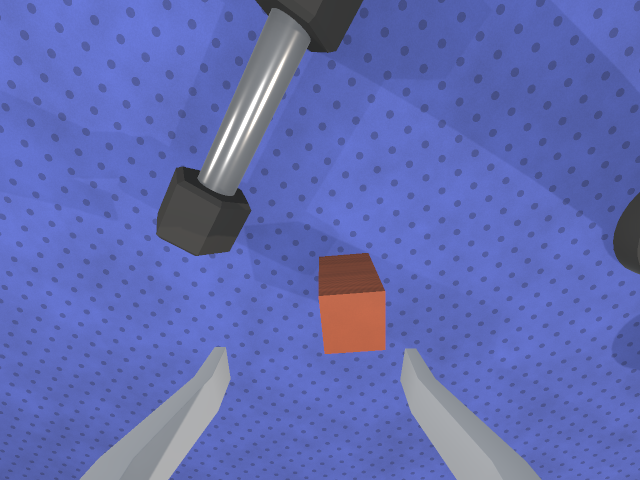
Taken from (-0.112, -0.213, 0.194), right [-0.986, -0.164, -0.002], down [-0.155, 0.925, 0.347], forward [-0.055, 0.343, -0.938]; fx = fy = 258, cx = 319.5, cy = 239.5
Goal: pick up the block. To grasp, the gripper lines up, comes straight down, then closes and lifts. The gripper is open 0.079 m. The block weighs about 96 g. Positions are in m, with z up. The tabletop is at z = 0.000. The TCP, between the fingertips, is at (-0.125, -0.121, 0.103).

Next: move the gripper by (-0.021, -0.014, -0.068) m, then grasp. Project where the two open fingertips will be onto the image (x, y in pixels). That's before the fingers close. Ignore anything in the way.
(293, 272) and (408, 273)

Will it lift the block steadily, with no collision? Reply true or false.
true
